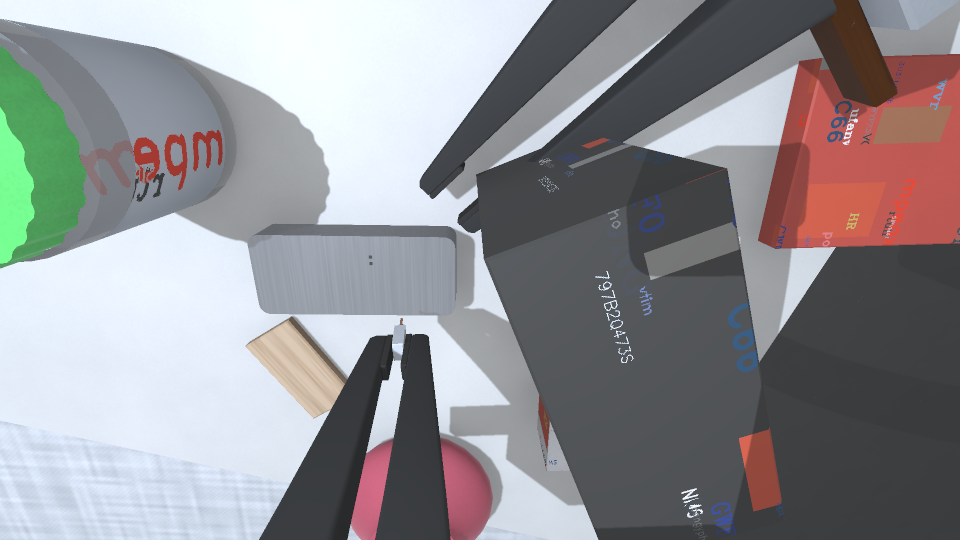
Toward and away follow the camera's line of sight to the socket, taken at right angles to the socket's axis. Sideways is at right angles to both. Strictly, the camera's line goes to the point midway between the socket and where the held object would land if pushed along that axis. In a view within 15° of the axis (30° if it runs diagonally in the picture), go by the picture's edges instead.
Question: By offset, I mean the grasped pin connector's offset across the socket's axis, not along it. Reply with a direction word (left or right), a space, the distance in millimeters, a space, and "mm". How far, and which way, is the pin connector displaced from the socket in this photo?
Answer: right 18.9 mm

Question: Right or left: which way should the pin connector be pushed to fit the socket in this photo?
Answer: It should be pushed to the left.

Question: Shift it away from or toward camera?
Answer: Toward

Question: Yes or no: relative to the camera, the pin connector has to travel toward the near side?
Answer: Yes

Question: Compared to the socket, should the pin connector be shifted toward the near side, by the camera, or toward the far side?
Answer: Toward the near side, 12.1 mm.

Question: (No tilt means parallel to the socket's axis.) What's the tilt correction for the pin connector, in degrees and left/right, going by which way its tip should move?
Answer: 5° right

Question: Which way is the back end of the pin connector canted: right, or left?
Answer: It's canted right.
